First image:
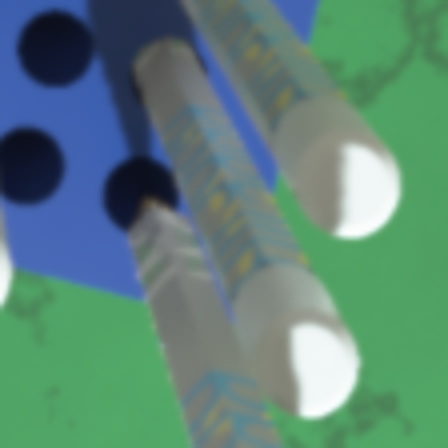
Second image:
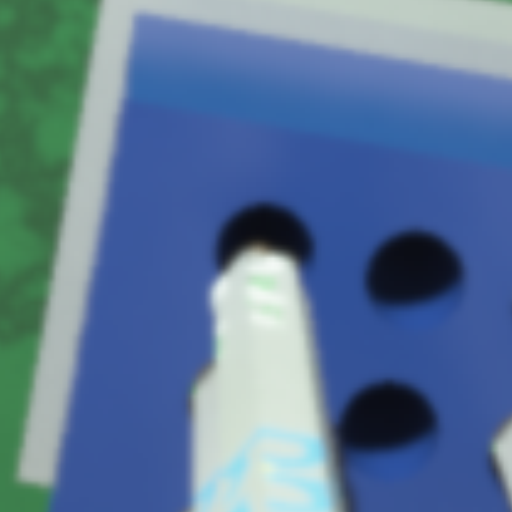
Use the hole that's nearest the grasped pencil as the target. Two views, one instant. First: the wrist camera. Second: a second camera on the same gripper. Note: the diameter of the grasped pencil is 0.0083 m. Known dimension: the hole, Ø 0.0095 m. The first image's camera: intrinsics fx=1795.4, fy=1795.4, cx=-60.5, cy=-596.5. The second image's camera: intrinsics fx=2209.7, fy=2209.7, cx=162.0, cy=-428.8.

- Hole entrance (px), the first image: (140, 196)
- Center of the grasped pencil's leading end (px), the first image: (147, 199)
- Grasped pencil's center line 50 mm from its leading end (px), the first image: (217, 397)
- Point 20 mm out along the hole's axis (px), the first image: (164, 262)
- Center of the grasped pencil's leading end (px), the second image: (256, 250)
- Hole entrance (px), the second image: (265, 253)
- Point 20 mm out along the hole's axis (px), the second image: (273, 325)
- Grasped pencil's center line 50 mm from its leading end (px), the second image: (279, 465)
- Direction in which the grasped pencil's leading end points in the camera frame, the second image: [0.01, 0.00, 1.00]
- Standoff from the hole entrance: 0.2 mm
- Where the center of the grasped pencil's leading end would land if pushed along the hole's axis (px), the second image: (256, 249)
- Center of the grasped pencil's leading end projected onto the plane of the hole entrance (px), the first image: (147, 199)
